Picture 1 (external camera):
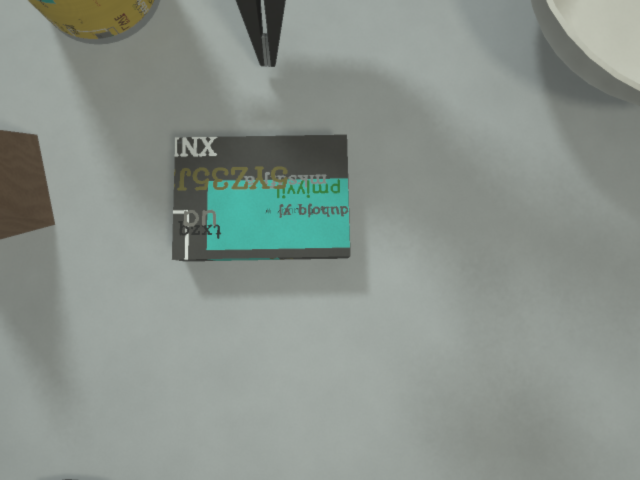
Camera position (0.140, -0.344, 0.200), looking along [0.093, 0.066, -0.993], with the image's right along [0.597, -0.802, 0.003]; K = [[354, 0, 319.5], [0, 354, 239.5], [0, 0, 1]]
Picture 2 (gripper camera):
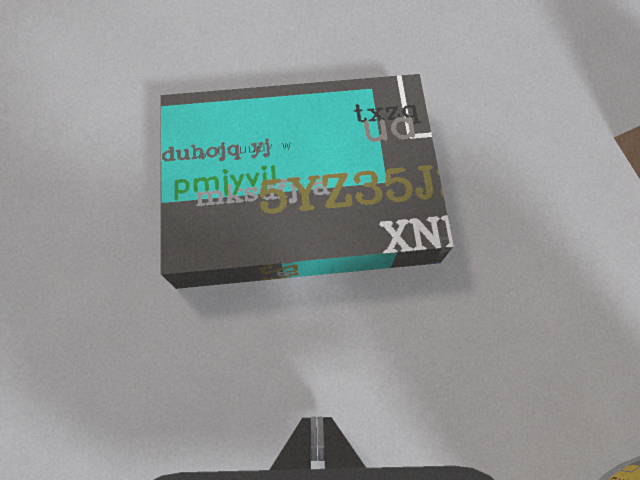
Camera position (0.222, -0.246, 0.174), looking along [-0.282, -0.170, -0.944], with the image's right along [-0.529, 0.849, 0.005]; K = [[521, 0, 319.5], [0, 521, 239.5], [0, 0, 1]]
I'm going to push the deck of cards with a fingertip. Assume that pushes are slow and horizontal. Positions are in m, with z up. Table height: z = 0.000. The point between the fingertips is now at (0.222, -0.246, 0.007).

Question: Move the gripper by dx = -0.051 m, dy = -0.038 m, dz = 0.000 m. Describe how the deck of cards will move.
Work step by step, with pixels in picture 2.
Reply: The push goes from (316, 422) to (301, 225).
In picture 2, it goes mostly up.
The center of mass is at (300, 179).
The push's line passes through the center of mass.
Pushing up, through the center of mass, slides it with almost no turn.
Answer: It slides along with almost no turn.

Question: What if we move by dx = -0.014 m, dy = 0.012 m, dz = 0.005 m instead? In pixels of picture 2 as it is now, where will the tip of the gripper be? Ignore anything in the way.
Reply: (376, 402)

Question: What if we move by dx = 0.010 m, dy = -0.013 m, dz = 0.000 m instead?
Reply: (261, 428)

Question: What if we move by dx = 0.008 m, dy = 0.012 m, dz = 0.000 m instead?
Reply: (337, 472)

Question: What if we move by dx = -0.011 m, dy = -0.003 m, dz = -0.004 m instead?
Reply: (327, 384)

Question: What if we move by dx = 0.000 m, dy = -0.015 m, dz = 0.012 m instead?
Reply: (272, 393)

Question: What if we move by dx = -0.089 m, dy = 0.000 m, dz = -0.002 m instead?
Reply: (450, 196)

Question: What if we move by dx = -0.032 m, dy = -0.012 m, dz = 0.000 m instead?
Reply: (336, 312)
